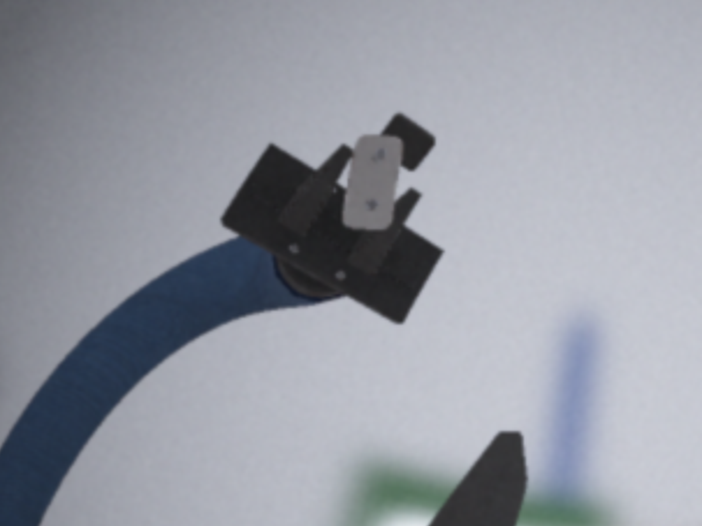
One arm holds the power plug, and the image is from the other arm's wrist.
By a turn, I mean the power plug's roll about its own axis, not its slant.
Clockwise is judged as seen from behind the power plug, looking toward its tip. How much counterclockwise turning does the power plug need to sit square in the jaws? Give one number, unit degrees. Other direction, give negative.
27
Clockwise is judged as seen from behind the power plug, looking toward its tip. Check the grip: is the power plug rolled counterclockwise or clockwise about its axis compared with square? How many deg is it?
27 degrees clockwise
